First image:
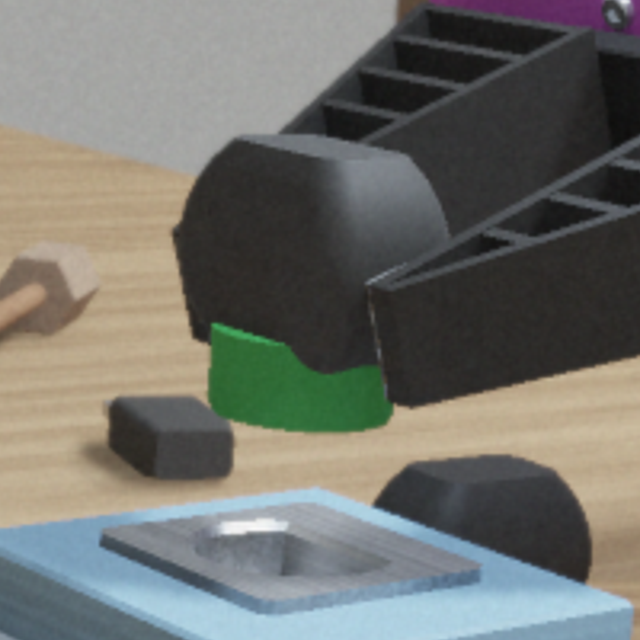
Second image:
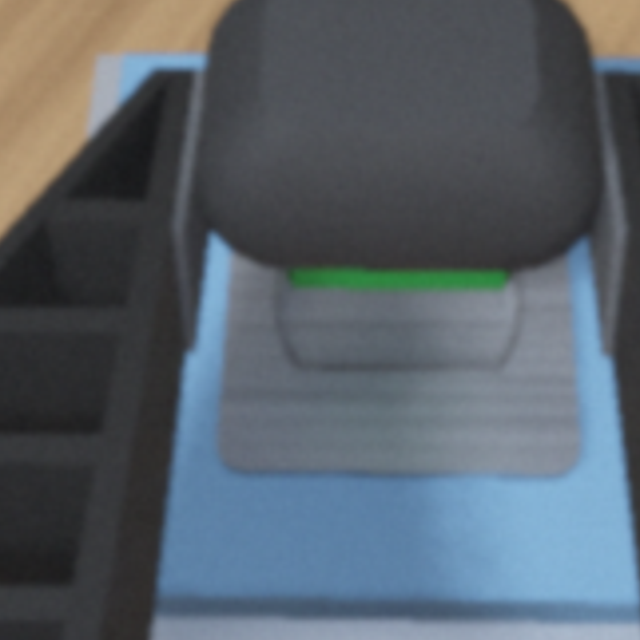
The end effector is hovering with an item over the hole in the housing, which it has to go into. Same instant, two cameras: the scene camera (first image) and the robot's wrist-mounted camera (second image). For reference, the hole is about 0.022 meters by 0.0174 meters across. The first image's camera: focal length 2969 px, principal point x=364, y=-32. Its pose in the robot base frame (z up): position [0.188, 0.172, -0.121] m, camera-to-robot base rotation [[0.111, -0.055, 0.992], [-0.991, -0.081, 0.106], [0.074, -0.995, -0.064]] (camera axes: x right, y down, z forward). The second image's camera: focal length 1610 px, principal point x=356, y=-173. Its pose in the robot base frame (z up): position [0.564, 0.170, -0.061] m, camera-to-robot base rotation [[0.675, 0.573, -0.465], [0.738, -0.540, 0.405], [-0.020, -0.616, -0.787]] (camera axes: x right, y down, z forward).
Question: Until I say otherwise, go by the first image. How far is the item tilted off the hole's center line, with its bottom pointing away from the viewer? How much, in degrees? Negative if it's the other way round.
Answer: 0
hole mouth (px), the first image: x=290, y=547
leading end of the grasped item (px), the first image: x=300, y=412
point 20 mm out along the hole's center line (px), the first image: x=303, y=375
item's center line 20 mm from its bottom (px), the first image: x=313, y=239
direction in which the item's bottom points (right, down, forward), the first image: [-0.07, 1.00, 0.06]
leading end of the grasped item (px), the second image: x=398, y=225
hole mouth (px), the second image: x=398, y=294
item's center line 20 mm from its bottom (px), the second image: x=398, y=117
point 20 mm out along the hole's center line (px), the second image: x=398, y=204
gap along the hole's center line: 16 mm
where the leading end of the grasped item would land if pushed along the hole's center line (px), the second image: x=398, y=294
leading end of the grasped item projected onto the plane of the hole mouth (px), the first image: x=290, y=547
